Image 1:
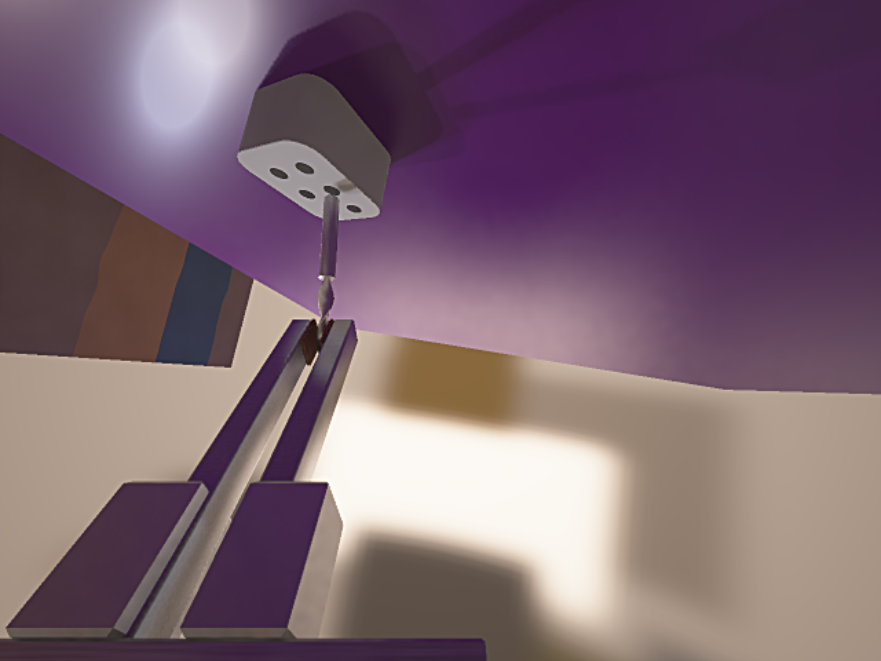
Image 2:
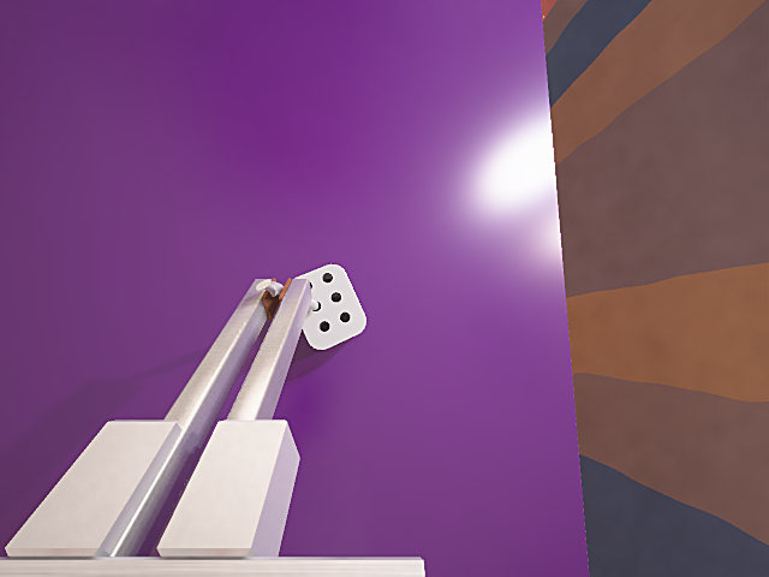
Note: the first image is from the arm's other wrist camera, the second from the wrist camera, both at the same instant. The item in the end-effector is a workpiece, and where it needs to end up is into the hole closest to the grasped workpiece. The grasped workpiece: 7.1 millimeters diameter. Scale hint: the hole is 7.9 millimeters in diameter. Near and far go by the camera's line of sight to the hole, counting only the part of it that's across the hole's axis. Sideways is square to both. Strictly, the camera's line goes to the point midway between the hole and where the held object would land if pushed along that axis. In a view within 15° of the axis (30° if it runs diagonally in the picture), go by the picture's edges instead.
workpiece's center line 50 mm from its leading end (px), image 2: (292, 296)
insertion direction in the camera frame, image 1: [0.16, -0.98, 0.15]
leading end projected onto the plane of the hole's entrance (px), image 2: (314, 306)
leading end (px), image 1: (332, 198)
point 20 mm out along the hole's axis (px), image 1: (322, 229)

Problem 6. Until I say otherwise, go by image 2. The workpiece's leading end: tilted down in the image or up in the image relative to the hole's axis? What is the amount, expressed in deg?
up, 1 degree
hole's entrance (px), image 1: (331, 190)
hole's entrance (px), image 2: (315, 306)
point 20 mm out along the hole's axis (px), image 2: (313, 303)
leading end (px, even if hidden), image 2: (314, 305)

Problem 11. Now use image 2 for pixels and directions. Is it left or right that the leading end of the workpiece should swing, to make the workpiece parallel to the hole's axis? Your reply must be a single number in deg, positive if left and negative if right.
9
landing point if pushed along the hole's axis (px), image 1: (333, 190)
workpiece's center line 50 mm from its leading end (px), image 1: (325, 300)

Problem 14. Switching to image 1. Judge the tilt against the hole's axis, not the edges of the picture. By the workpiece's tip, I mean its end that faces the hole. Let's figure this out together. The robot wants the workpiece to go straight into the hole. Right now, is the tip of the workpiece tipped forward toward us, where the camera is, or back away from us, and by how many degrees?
Back away from us, 5 degrees.

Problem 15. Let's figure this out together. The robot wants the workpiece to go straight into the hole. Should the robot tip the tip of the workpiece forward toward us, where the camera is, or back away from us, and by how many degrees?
Forward toward us, 5 degrees.
